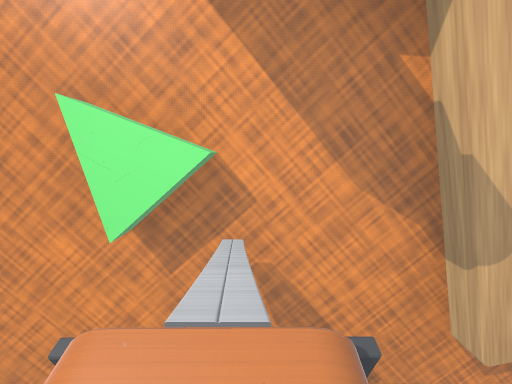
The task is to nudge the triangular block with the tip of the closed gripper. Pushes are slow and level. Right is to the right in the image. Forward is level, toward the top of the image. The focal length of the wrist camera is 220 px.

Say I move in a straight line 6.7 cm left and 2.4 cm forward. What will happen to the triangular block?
It slides, and turns clockwise by about 35° (seen from above).

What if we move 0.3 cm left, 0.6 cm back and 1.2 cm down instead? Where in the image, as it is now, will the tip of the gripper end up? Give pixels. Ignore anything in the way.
[229, 245]

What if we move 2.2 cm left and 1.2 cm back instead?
[194, 264]
